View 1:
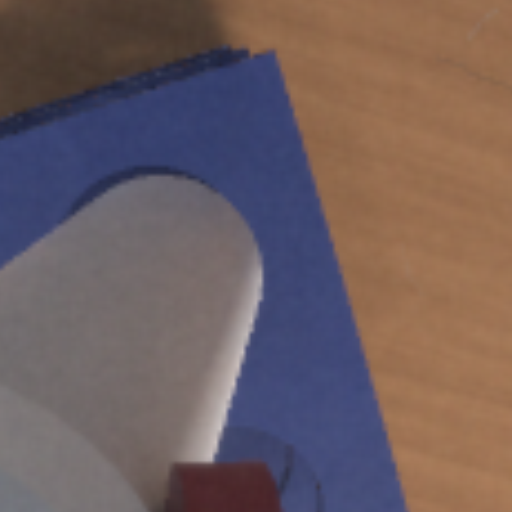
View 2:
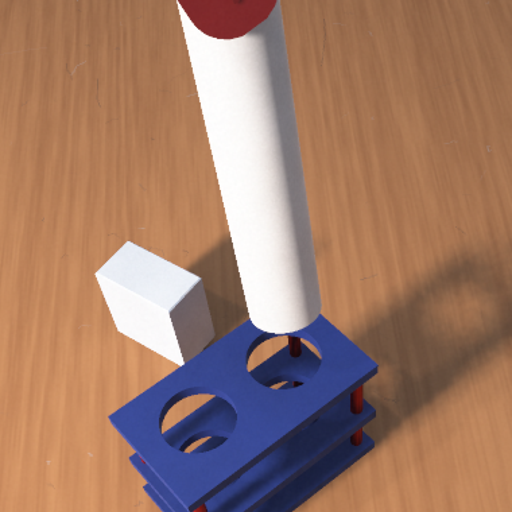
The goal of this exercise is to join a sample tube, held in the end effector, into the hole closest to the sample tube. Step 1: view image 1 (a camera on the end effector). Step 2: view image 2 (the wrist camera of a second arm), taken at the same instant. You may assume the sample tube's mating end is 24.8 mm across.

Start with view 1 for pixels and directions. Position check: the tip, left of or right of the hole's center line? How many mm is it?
0 mm

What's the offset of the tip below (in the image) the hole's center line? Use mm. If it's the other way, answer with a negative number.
-3

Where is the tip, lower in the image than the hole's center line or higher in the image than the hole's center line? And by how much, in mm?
Higher, 3 mm

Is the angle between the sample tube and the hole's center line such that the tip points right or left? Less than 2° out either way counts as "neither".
Right

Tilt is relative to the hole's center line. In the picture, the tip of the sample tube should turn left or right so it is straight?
left

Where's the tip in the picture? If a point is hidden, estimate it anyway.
(162, 274)

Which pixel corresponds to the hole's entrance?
(150, 264)

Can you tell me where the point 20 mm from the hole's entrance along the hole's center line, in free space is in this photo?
(160, 290)

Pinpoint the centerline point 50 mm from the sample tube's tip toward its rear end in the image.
(98, 367)

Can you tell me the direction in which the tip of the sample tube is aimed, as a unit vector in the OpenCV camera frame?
[0.17, -0.17, 0.97]

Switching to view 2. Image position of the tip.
(285, 310)

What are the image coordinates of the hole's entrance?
(283, 357)

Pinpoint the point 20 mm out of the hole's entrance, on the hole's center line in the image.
(279, 322)

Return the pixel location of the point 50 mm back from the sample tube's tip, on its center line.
(261, 177)

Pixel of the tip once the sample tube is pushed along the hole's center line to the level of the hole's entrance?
(290, 355)

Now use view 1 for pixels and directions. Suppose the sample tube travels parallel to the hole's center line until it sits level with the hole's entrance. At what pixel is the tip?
(150, 244)

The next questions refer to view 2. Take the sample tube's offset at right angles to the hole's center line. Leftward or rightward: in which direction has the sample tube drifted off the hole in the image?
Rightward

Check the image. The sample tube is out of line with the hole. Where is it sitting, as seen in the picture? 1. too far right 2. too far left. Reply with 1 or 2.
1
